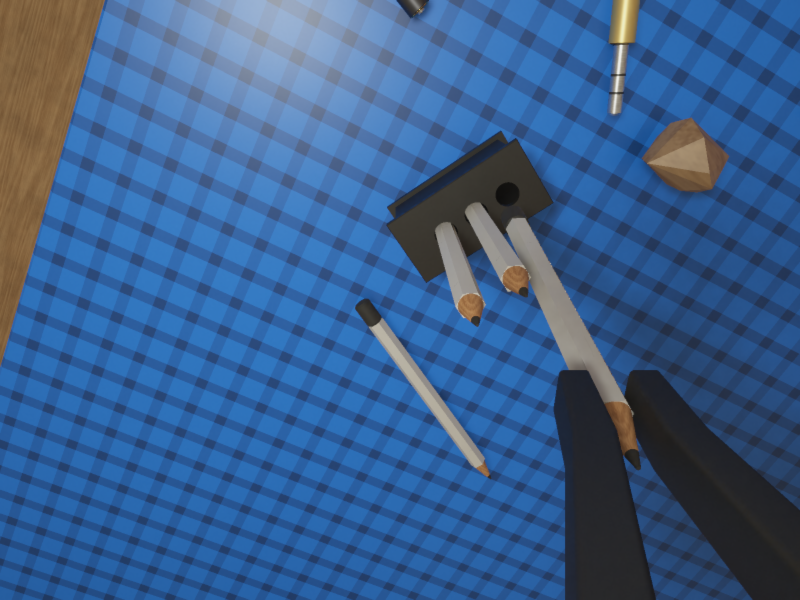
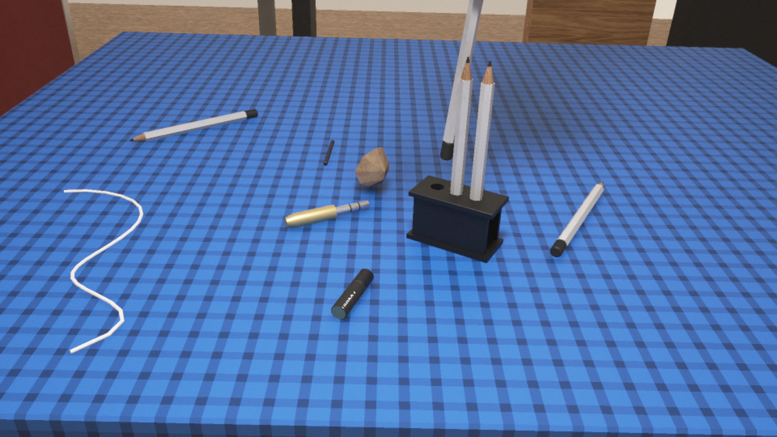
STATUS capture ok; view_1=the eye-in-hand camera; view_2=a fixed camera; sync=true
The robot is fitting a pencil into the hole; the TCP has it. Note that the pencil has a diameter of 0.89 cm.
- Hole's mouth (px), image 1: (507, 194)
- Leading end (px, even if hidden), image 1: (511, 215)
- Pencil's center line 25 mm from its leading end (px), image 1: (524, 240)
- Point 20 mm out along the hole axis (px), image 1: (517, 204)
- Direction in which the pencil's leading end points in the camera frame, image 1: [0.00, -0.47, 0.88]
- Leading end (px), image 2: (445, 158)
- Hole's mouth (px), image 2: (437, 186)
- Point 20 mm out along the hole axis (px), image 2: (439, 161)
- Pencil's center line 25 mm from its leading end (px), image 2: (452, 125)
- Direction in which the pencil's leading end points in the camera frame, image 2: [-0.14, 0.88, 0.45]
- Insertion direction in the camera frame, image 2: [-0.03, 0.87, 0.50]
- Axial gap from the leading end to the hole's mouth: 22.7 mm
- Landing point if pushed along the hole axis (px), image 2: (443, 187)
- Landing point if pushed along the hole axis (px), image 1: (501, 203)
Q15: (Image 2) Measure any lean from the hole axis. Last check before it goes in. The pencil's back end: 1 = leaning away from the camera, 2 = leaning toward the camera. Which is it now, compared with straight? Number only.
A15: 1
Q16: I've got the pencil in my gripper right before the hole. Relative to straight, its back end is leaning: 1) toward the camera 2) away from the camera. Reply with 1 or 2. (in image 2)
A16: 2
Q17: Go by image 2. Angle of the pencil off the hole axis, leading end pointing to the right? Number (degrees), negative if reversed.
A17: -6
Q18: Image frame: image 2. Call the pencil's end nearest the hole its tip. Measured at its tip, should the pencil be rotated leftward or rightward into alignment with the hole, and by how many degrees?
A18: Rightward, 6°
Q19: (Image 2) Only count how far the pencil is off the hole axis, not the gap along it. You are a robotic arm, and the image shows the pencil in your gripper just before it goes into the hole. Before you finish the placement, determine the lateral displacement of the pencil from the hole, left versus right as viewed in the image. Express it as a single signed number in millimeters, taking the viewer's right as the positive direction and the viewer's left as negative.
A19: +4.5 mm
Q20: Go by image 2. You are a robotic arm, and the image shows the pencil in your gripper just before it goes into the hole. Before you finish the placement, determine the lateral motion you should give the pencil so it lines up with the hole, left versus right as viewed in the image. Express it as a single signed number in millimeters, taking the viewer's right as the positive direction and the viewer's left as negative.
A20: -4.5 mm
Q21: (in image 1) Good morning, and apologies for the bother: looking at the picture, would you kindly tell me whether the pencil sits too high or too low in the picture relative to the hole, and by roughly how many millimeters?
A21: Too low, by 3.8 mm
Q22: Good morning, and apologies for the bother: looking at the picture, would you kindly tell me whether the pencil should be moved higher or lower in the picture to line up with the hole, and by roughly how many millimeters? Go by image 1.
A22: Higher, by 3.8 mm
